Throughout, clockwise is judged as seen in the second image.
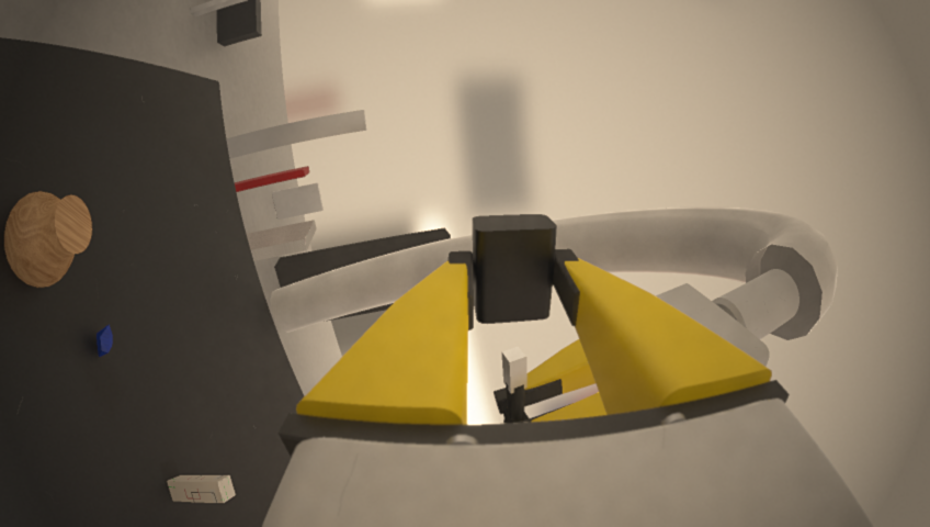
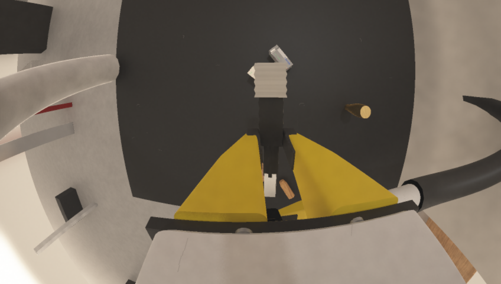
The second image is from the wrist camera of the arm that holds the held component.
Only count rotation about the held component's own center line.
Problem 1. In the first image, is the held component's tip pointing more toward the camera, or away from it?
toward
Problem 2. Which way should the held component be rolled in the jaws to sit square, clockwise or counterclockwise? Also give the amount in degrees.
10° counterclockwise
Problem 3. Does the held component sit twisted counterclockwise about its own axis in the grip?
no
